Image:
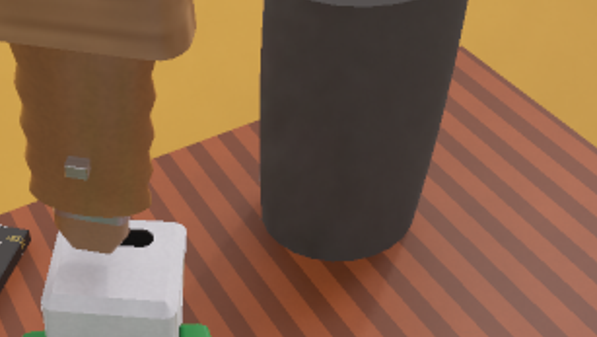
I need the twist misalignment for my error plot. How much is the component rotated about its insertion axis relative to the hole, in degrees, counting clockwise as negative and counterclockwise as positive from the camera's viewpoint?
-6°
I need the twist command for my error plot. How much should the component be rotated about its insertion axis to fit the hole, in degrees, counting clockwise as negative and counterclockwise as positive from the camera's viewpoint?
6°
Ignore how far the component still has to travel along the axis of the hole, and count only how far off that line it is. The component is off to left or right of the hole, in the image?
Left
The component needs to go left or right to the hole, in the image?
Right
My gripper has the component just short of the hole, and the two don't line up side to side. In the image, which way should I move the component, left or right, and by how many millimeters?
Right, 3.5 mm
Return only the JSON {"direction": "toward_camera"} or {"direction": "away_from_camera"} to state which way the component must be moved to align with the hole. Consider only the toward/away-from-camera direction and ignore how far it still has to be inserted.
{"direction": "away_from_camera"}
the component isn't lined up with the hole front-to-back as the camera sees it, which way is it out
forward, toward the camera
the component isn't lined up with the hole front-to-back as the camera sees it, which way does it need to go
back, away from the camera
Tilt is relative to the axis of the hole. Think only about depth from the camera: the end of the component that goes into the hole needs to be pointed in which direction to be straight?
Toward the camera
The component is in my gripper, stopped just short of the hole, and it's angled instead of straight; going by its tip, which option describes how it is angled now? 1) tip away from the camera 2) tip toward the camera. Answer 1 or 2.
1
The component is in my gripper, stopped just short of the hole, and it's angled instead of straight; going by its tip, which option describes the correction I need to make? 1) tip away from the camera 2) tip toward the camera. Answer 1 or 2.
2
